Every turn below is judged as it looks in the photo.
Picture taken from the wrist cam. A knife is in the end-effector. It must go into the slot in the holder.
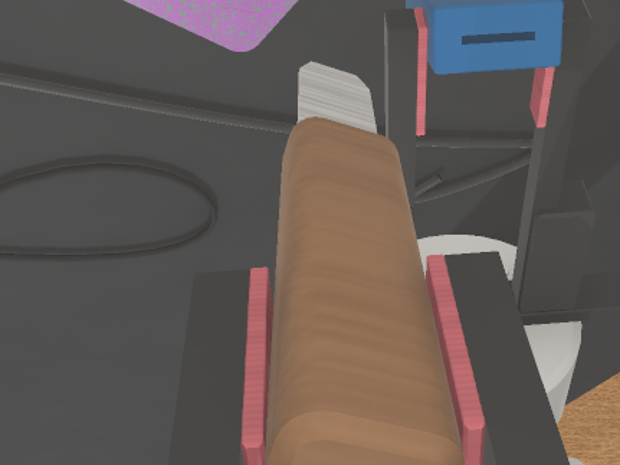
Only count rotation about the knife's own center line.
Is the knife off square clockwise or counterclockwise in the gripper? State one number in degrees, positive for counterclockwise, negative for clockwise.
-21.2
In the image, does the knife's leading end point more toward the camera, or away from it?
Away
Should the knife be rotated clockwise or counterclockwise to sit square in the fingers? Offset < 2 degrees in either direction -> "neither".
Counterclockwise
